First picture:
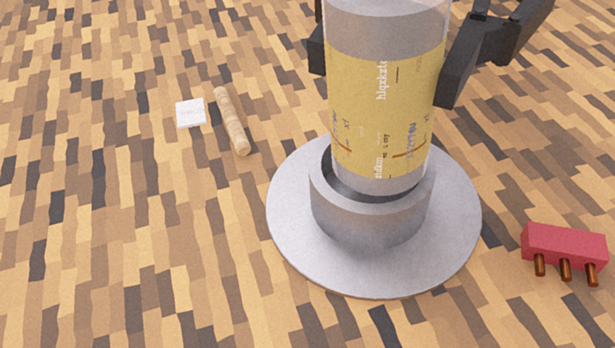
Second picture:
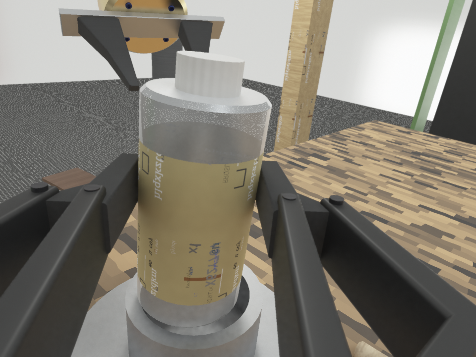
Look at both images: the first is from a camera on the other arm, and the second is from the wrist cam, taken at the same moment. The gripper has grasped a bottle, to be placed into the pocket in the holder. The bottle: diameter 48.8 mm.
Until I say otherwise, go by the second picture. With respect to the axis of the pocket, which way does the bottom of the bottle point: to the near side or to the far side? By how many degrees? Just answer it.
0 deg
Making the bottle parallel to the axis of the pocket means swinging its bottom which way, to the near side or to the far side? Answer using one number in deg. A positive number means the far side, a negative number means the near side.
0
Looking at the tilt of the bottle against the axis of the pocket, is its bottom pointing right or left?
Left
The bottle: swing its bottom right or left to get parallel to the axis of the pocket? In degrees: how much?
3 deg right
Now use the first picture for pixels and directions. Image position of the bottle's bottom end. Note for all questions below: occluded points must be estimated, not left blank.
[378, 162]
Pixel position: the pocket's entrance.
[371, 163]
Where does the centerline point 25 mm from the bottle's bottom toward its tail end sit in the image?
[380, 126]
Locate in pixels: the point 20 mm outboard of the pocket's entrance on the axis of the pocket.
[373, 136]
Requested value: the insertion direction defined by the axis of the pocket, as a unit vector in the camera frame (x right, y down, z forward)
[0.04, 0.66, 0.75]
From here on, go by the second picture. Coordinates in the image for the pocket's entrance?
[196, 290]
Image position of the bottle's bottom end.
[188, 289]
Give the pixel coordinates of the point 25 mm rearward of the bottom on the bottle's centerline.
[192, 248]
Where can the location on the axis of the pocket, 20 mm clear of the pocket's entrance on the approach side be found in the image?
[197, 257]
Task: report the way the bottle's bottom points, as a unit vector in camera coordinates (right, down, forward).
[-0.14, 0.90, 0.41]
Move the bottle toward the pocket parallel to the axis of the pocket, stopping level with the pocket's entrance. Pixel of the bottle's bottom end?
[188, 291]
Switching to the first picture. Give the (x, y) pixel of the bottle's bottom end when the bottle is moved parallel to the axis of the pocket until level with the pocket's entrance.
[378, 164]
